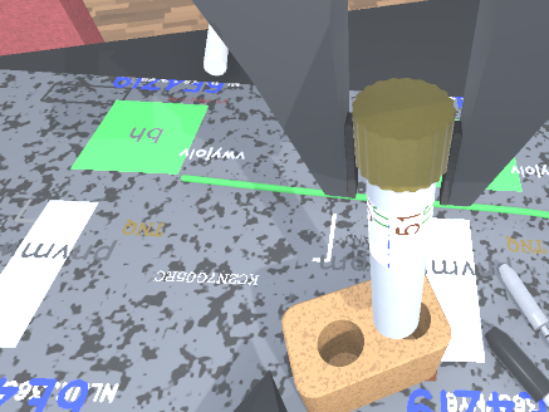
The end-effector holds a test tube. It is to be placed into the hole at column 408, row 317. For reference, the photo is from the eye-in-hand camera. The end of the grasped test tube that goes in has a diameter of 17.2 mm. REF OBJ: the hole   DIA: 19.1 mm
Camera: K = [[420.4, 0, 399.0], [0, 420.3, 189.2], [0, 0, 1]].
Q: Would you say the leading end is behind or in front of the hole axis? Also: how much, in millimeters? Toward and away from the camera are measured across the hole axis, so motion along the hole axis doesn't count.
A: 9.9 mm in front

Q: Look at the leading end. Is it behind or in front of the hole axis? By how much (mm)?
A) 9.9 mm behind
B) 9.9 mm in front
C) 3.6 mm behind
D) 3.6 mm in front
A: B

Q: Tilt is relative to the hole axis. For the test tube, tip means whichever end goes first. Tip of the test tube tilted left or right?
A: Right

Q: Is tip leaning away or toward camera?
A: toward

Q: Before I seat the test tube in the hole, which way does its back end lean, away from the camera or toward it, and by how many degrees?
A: Away from the camera, by 3.3 degrees.
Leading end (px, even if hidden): [396, 317]
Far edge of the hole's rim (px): [412, 297]
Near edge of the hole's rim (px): [405, 339]
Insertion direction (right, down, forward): [-0.07, 0.63, 0.78]
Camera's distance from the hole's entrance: 18.8 cm
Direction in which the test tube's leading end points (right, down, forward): [-0.02, 0.68, 0.74]
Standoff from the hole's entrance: 21.4 mm
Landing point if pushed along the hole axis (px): [392, 337]
